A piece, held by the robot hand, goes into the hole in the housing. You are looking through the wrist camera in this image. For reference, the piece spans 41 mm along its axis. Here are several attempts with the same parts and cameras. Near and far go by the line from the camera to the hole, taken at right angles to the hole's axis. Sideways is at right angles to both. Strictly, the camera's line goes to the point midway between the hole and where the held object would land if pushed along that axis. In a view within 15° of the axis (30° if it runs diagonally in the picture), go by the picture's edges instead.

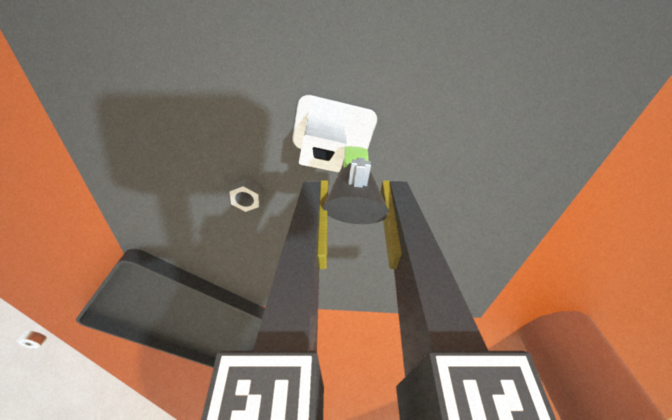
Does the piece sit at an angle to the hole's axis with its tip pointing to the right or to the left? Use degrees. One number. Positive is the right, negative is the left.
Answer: 3
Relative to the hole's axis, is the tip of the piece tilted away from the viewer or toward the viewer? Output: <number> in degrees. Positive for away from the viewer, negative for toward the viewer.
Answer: 1
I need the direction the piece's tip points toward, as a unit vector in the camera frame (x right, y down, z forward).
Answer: [0.05, -0.62, 0.78]
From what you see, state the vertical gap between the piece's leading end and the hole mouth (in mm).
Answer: 2 mm

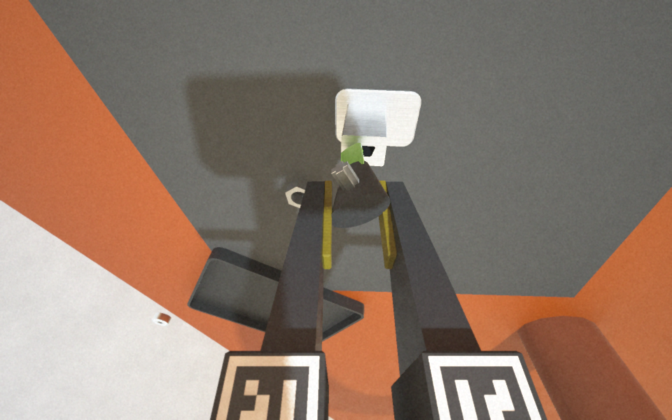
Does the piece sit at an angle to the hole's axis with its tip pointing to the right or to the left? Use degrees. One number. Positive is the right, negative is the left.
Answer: -6
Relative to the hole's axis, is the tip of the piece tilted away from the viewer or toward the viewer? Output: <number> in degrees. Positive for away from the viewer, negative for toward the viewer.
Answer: 6
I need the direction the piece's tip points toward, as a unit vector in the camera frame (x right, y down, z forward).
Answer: [0.00, -0.63, 0.77]
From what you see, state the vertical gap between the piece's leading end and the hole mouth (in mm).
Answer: 1 mm

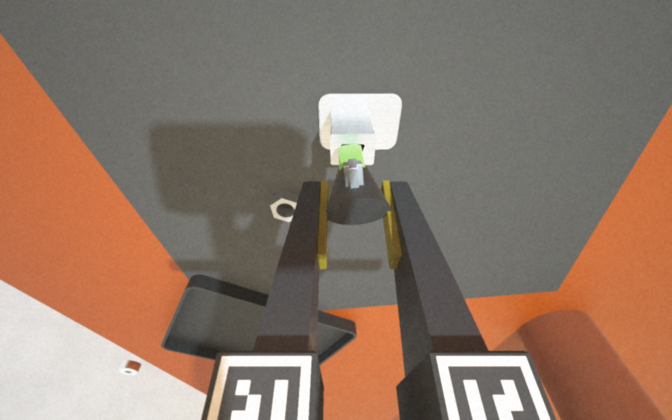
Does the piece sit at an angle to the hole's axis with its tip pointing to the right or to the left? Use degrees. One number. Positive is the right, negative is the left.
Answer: -1
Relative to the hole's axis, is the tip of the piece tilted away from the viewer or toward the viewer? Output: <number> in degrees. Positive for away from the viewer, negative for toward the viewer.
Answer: -1
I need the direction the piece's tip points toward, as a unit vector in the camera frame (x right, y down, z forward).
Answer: [-0.02, -0.64, 0.76]
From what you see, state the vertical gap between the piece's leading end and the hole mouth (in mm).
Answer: 0 mm

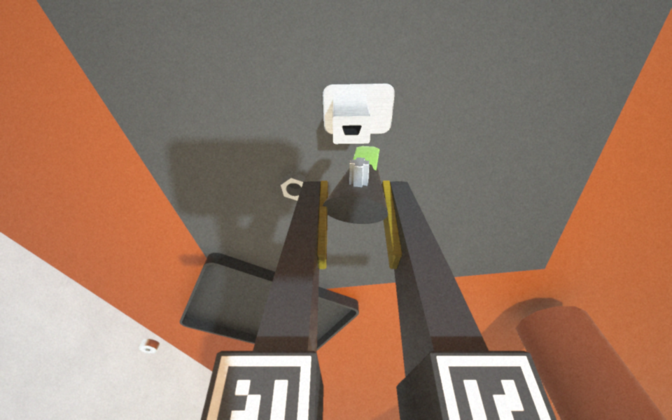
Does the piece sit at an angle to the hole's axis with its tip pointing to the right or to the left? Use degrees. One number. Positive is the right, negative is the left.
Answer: 11
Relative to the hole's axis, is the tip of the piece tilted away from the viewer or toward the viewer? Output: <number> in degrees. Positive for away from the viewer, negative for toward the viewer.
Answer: 3
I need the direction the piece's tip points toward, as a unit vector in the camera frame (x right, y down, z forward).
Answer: [0.19, -0.61, 0.77]
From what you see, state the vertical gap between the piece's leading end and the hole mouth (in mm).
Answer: 27 mm

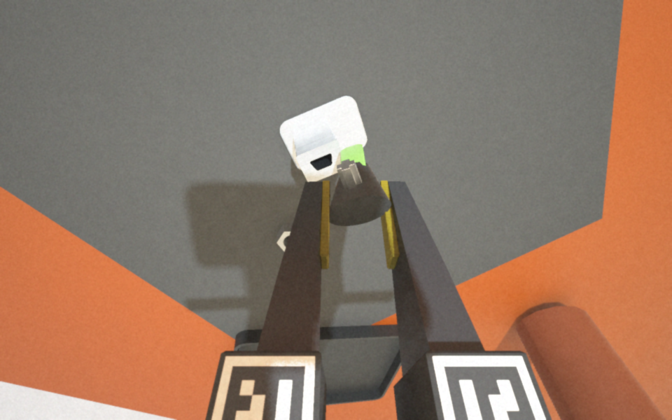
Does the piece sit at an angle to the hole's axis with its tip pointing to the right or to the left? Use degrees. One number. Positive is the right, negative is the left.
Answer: 11
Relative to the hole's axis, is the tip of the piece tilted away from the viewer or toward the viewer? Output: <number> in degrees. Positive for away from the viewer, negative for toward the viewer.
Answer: -1
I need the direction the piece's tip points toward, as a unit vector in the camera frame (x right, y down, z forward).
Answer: [0.00, -0.63, 0.77]
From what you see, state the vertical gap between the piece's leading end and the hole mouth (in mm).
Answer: 1 mm

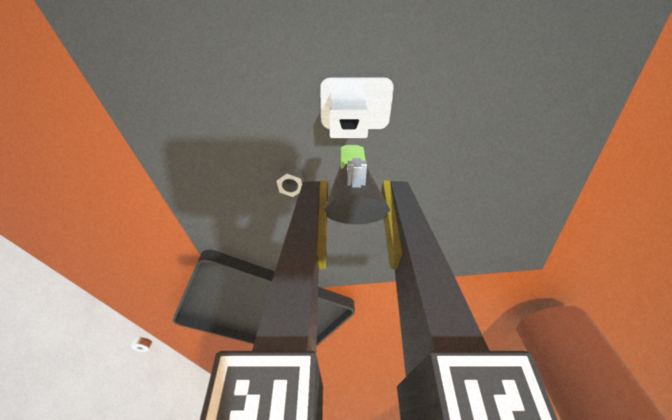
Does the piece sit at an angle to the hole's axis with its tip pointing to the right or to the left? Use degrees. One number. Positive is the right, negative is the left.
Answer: 0
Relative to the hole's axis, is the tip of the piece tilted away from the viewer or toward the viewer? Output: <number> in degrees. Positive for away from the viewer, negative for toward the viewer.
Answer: 0
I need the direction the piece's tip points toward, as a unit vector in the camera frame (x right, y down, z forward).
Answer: [0.00, -0.63, 0.77]
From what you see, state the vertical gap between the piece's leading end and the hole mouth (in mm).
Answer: 25 mm

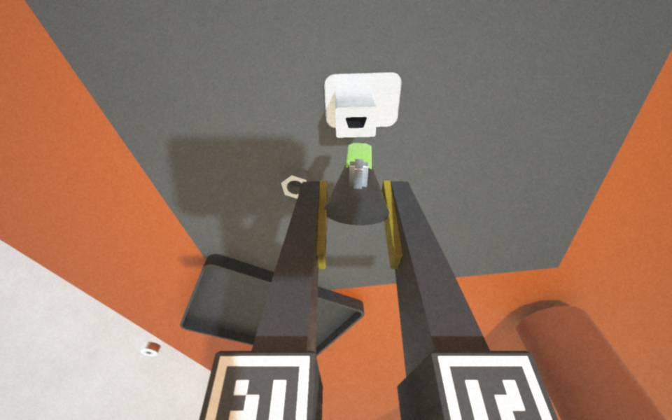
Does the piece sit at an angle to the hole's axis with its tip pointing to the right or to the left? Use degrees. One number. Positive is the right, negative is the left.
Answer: 5
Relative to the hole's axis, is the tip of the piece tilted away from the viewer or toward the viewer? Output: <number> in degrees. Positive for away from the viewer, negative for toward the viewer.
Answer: -1
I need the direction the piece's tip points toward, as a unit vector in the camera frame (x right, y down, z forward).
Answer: [0.09, -0.66, 0.75]
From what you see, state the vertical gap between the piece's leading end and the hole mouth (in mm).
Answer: 19 mm
